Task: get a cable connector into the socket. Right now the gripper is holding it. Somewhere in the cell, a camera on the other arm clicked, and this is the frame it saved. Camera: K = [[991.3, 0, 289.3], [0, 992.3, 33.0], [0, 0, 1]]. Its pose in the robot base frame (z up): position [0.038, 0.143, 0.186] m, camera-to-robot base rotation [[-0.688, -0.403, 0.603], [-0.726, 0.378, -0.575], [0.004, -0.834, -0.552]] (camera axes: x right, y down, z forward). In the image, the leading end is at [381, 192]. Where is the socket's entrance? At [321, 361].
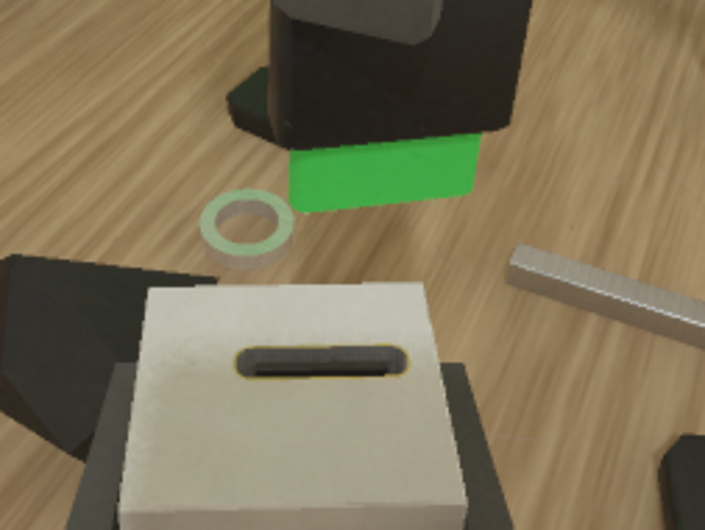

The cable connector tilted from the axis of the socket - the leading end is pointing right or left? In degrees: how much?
1.6 degrees left
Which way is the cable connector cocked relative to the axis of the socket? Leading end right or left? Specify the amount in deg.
1.6 degrees left
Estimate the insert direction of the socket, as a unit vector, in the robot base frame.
[-0.06, 0.05, -1.00]
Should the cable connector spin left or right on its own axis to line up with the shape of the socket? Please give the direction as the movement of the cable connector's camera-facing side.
Left
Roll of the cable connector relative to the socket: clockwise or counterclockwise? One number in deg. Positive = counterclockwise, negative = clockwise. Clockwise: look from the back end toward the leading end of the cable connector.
9.3
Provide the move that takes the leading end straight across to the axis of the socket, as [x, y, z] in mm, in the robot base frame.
[5.1, 4.3, -0.1]
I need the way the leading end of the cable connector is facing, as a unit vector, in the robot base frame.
[0.00, 0.03, -1.00]
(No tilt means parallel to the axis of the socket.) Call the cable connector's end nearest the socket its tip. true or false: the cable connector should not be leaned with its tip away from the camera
true
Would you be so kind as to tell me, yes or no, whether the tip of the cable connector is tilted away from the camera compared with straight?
Yes
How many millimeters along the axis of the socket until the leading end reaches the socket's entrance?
29.4 mm
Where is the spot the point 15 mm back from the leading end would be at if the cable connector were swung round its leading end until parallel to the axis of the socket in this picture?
[387, 87]
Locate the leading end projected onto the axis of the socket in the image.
[326, 189]
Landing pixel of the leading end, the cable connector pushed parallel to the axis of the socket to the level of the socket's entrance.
[371, 366]
